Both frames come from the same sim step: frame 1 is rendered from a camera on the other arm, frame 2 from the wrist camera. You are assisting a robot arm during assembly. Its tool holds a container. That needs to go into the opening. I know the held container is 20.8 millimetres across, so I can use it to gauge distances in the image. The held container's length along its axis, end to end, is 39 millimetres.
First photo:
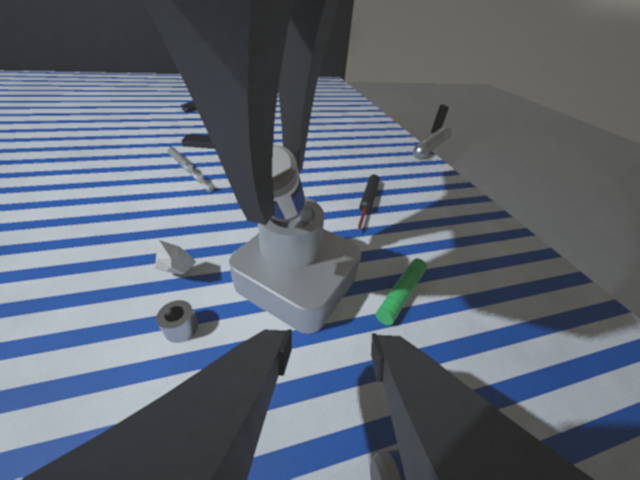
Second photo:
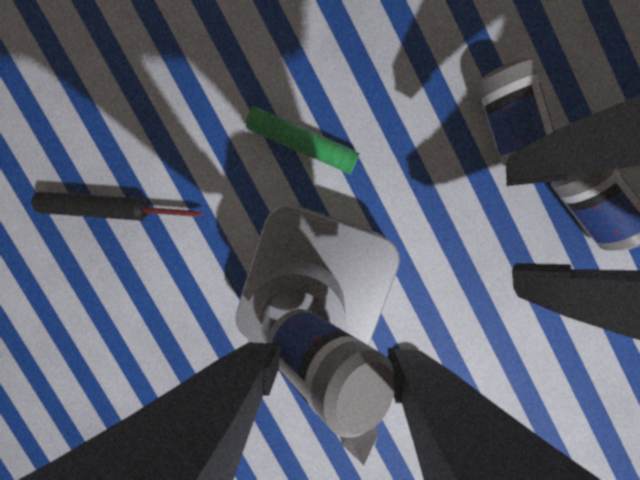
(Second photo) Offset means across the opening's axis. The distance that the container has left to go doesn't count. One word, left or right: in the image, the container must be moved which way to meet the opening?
left
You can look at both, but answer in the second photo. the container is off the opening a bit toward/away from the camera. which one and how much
away, 2.3 mm
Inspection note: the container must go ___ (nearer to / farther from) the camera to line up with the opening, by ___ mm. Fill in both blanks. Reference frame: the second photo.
Nearer to, 2.3 mm
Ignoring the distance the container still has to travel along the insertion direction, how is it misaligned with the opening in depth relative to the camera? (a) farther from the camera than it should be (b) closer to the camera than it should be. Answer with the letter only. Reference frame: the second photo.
a
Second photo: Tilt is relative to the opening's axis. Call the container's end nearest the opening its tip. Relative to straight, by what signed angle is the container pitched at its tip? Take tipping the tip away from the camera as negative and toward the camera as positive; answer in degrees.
-12.1°
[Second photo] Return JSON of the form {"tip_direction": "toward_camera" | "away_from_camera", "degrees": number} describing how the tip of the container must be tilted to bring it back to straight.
{"tip_direction": "toward_camera", "degrees": 12.1}
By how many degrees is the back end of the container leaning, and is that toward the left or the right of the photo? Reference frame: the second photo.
31.1°, toward the right.
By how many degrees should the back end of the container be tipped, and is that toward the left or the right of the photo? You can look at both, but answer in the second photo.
31.1°, toward the left.
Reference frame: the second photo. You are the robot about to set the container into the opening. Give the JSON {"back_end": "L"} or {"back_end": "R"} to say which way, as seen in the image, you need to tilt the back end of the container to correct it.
{"back_end": "L"}
